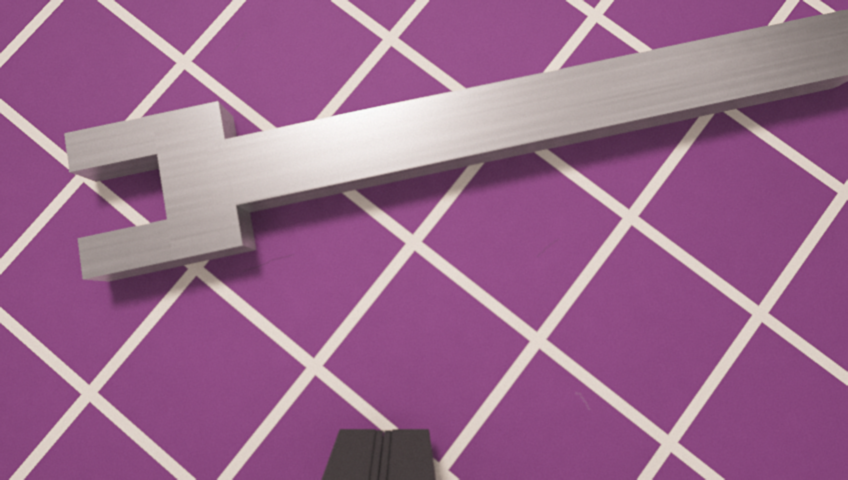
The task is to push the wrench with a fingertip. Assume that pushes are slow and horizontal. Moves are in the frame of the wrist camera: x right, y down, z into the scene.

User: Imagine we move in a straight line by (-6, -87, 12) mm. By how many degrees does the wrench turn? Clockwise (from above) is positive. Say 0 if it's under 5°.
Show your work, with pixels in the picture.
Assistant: The push goes from (385, 456) to (364, 92).
In the picture, it goes mostly up.
The center of mass is at (440, 134).
The push's line passes left of the center of mass.
Pushing up, left of the center of mass, turns it clockwise.
Answer: 17
